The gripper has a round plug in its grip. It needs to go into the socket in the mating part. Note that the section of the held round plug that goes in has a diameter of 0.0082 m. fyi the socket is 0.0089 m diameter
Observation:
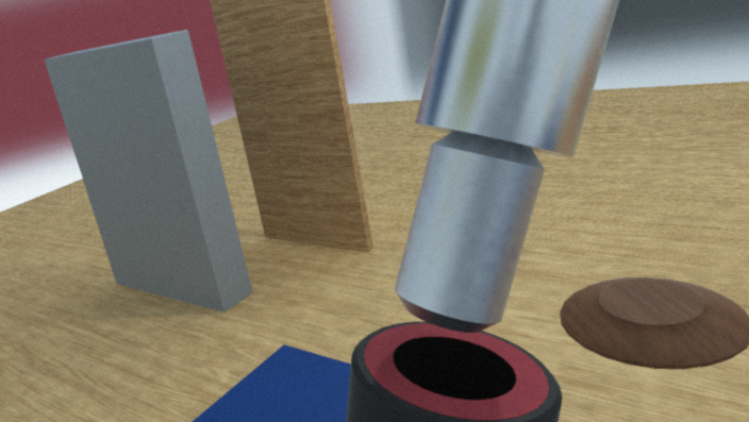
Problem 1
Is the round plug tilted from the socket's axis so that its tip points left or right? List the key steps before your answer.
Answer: Tip at (443, 317)
20 mm back along its center line: (513, 59)
If it were straight, that would be at (476, 52)
The difference has a component of 38.3 px right
At about 14.95 px/mm, that's 38.3 / 14.95 = 2.6 mm
Its tail end leans asin(2.6 / 20) = 7° that way, so its tip points left
Answer: Left

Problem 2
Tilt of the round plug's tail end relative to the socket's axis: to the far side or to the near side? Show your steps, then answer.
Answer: If it were straight, the round plug would be seen about 65° from end-on
It's seen about 76° from end-on
Its tail end leans 76 - 65 = 11° to the far side, so its tip points to the near side
Answer: Far side

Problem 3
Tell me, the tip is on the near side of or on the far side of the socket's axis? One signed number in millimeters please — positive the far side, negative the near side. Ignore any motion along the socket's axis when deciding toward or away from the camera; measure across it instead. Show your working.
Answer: Tip at (443, 317), socket at (452, 365)
Gap along the axis ≈ 2.7 mm
Pushed straight in, it lands at (439, 349)
Its miss has a component of 13.6 px to the far side
Scale that way ≈ 6.34 px/mm
Offset = 13.6 / 6.34 = 2.1 mm
Answer: 2.1
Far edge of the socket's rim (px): (455, 338)
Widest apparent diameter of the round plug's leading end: 78 px
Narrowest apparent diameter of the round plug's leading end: 18 px
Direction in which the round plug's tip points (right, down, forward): [-0.22, 0.97, 0.13]
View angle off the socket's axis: 61°
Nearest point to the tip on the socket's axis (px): (457, 332)
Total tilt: 13°
